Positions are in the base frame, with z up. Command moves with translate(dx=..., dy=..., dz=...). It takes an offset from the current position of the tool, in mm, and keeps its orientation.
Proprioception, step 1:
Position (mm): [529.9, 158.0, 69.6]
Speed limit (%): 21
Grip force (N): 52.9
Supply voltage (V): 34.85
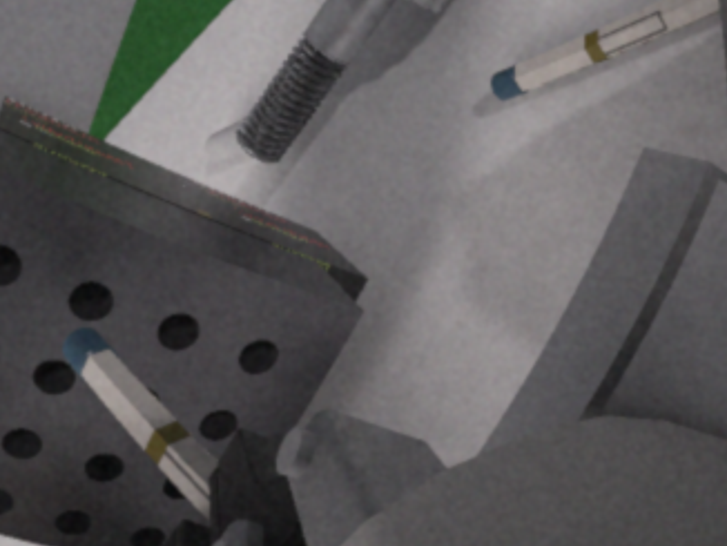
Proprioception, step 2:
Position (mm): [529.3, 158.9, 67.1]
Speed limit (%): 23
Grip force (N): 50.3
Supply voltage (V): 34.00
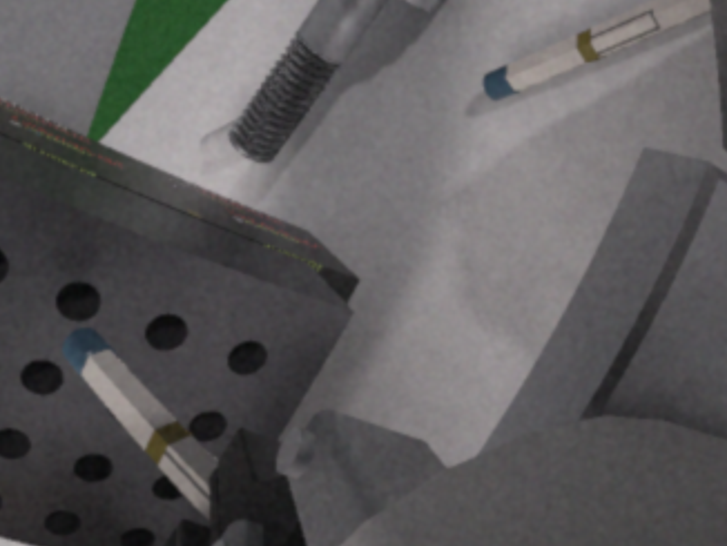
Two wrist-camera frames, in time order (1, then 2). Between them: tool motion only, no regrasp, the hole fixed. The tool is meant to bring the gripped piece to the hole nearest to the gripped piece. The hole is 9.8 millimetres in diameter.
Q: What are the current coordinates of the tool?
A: [529.3, 158.9, 67.1]
